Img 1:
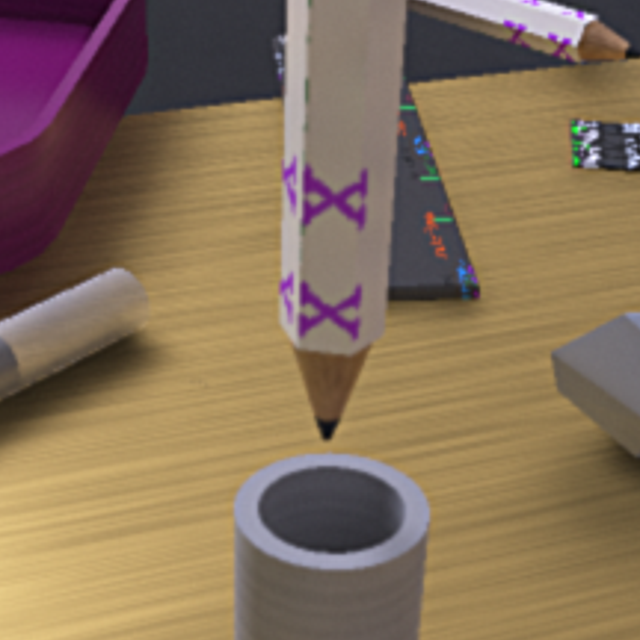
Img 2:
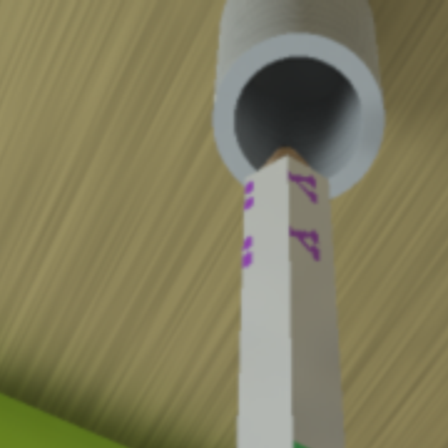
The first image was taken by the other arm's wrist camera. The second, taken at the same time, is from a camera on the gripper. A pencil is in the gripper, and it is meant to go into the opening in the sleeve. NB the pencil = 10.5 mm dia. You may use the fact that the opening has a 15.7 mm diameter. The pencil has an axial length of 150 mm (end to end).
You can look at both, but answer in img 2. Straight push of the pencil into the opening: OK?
Yes. It's lined up and straight, so slide it straight in.
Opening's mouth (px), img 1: (332, 508)
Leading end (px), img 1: (326, 438)
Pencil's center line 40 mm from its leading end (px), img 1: (343, 69)
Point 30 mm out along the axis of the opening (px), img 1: (343, 255)
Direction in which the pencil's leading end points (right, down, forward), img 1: [-0.05, 0.82, 0.57]
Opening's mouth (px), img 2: (298, 123)
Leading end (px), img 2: (285, 148)
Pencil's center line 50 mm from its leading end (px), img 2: (289, 395)
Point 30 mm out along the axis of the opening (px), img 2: (300, 247)
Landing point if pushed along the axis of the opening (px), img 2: (285, 118)
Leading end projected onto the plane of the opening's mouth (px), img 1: (324, 500)
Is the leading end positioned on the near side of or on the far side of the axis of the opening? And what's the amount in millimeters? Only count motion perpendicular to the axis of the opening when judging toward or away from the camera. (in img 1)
Far side, 1.4 mm
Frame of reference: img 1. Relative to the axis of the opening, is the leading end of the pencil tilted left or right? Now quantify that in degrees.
Left, 0.2°
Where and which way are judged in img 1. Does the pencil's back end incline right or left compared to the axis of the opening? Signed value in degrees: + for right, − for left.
0.2
